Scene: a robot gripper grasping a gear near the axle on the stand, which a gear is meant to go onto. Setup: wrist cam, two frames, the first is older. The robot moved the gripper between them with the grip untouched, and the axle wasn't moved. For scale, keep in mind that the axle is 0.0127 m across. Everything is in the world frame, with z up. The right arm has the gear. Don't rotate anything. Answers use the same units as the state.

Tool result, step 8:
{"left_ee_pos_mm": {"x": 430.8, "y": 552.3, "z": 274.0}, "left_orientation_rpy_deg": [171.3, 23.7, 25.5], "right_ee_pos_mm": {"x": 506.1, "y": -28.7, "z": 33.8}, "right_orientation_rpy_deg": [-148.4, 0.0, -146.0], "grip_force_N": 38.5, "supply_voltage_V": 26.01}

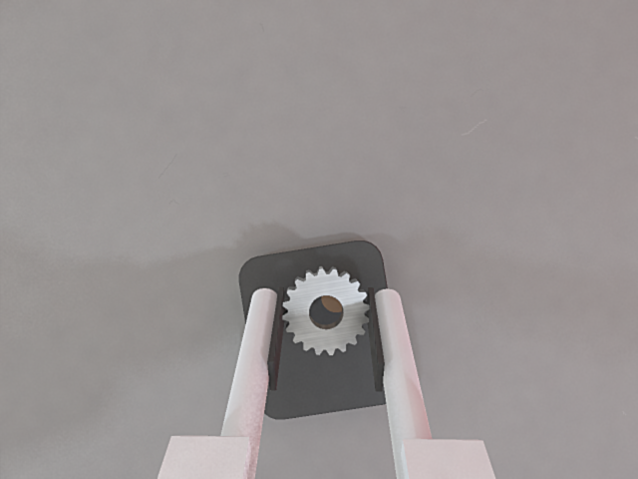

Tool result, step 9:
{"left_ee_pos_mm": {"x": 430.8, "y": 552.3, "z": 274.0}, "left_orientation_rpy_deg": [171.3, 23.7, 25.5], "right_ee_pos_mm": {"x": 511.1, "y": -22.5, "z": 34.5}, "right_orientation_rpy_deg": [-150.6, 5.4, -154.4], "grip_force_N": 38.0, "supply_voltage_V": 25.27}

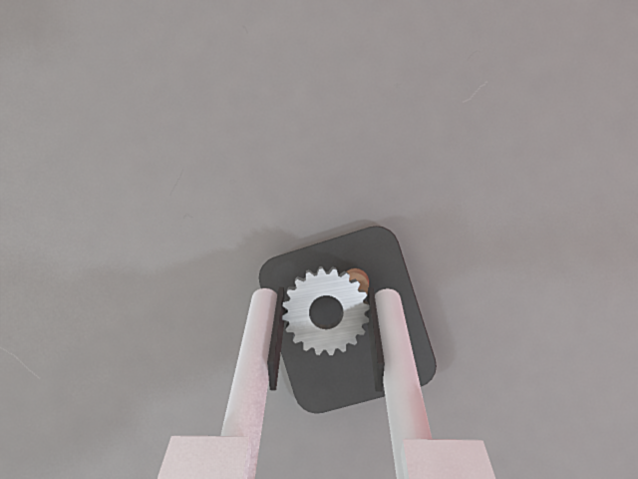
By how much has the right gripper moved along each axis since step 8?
{"x": 5.0, "y": 6.2, "z": 0.7}

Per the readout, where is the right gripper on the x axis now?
511.1
